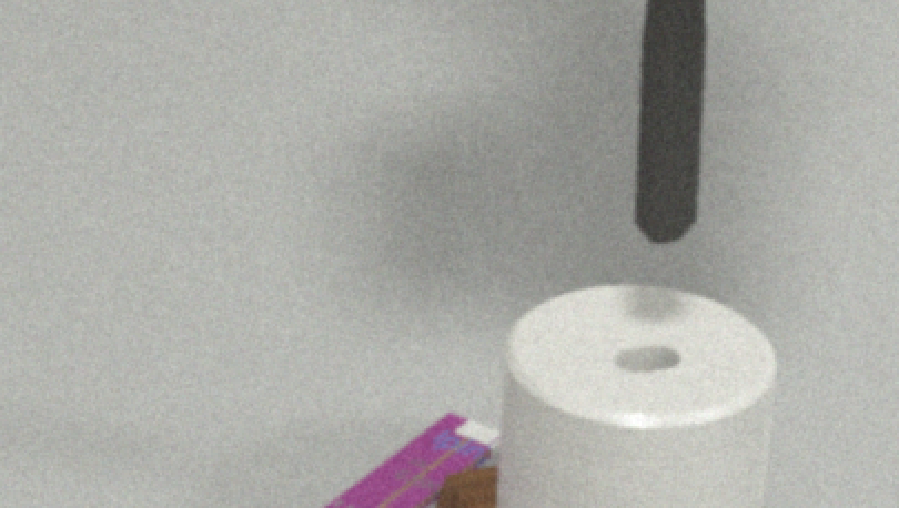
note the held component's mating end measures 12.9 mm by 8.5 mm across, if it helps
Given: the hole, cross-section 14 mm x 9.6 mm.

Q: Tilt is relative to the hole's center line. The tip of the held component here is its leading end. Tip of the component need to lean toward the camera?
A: Yes
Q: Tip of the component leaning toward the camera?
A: No
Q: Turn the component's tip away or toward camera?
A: toward
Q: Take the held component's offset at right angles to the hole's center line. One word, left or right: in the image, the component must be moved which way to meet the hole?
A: left
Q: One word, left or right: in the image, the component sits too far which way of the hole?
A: right
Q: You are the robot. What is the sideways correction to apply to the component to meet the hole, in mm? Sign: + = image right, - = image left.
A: -1.6 mm
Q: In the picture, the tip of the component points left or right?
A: right
